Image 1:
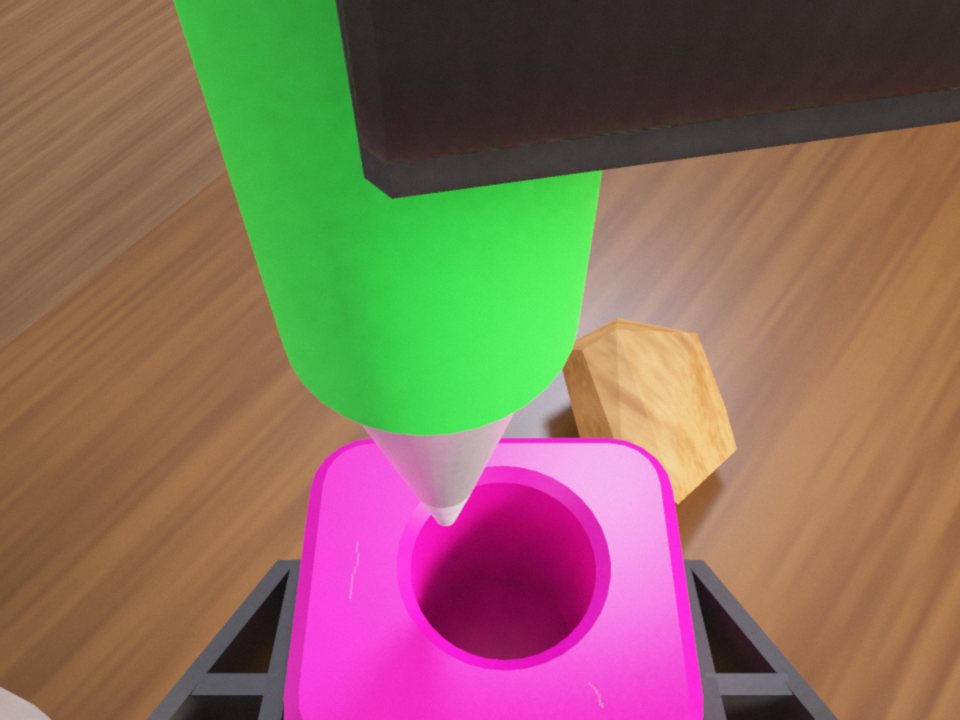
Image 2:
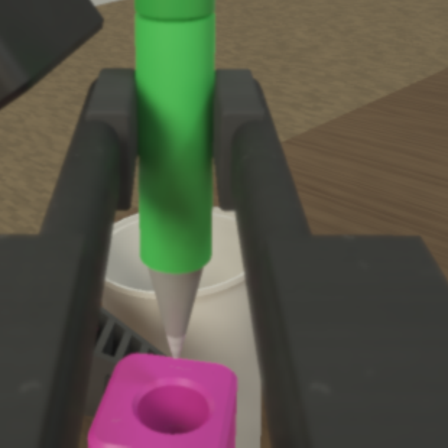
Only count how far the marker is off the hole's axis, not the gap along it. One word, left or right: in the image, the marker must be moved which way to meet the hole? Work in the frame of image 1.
right
